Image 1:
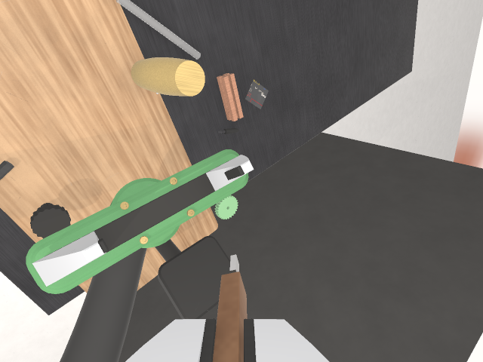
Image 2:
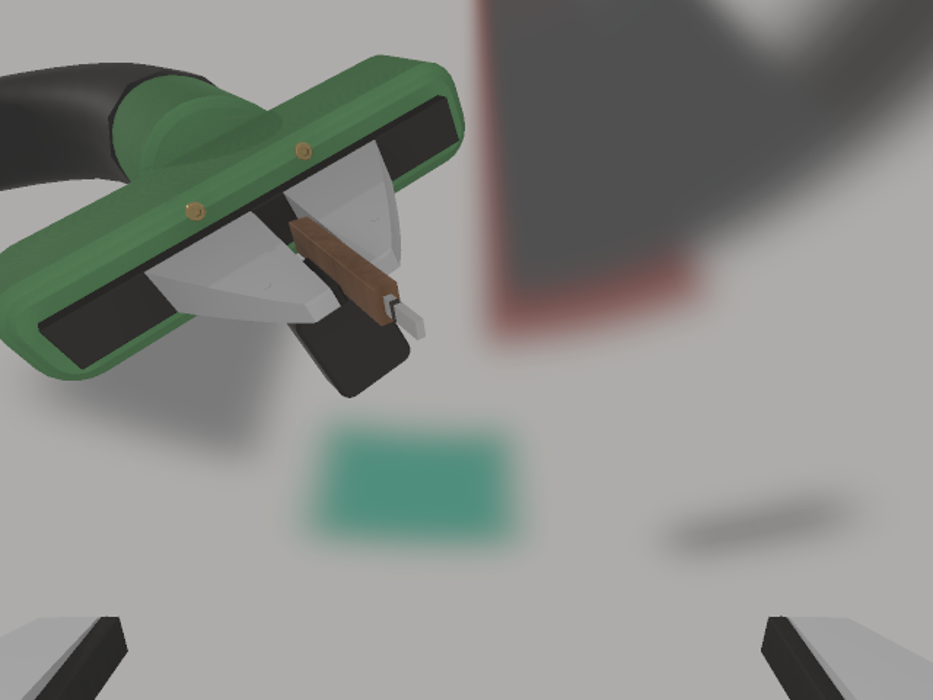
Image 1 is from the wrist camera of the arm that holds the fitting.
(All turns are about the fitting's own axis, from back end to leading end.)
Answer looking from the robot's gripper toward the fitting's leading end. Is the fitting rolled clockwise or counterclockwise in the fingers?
Counterclockwise

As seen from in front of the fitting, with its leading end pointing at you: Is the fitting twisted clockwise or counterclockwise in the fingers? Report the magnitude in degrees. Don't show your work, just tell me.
Clockwise, 14°

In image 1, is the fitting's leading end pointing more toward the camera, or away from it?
Away
